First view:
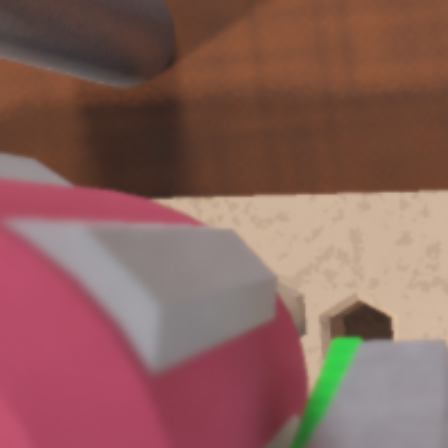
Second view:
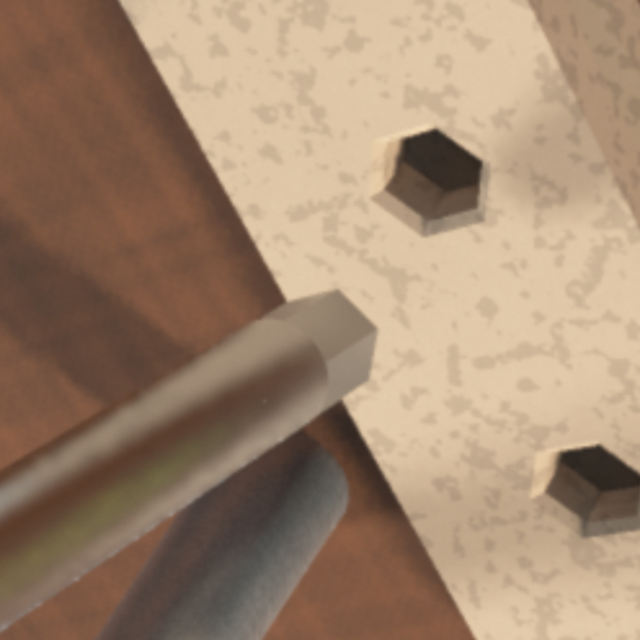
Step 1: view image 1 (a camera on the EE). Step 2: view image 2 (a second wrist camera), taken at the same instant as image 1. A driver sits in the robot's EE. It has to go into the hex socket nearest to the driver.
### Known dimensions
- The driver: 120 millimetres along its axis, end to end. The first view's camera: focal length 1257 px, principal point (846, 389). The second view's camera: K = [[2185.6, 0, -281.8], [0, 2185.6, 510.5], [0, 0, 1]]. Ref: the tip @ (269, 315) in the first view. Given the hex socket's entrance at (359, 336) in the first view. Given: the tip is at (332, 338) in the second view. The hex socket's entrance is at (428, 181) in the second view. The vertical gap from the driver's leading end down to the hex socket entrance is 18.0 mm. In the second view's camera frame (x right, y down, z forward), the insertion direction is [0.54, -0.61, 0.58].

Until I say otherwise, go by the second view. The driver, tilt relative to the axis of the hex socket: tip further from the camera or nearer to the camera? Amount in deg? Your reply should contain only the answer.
Further, 11.1°
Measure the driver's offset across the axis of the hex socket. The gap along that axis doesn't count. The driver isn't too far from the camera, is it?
Yes, it is.
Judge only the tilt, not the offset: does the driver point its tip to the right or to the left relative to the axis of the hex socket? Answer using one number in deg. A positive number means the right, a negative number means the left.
12.9
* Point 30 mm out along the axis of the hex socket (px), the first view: (256, 355)
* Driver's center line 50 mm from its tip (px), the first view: (182, 352)
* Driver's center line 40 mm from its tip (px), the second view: (75, 501)
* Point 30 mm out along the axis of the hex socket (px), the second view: (298, 374)
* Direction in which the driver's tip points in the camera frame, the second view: [0.66, -0.35, 0.67]
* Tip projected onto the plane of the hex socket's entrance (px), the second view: (407, 226)
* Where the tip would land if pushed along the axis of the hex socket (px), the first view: (329, 307)
